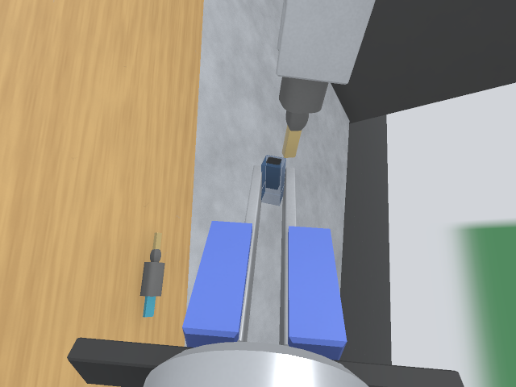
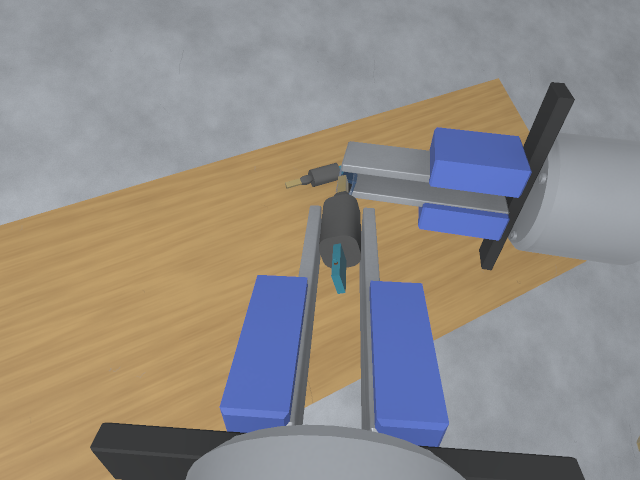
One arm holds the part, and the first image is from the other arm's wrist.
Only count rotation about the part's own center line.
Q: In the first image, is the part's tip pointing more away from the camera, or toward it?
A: away
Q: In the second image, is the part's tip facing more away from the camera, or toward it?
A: away
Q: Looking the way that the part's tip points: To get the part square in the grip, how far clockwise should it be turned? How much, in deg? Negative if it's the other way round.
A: 16
